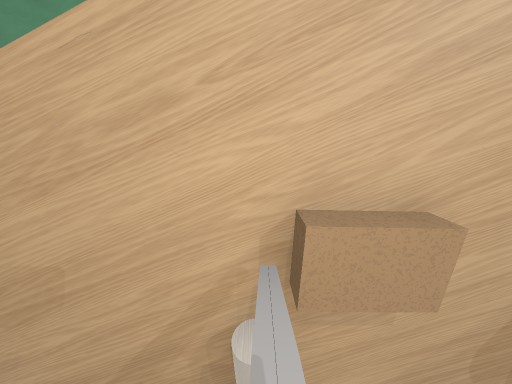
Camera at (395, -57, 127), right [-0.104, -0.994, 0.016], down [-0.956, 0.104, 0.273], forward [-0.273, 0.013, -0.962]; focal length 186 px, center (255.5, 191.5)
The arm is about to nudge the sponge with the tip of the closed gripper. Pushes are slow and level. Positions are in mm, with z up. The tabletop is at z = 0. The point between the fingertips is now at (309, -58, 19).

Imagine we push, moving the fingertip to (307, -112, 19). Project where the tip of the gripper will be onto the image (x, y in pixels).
(346, 263)

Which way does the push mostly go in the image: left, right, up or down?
right

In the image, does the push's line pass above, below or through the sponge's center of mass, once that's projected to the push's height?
Through it

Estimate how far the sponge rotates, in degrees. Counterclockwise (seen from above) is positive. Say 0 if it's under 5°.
0
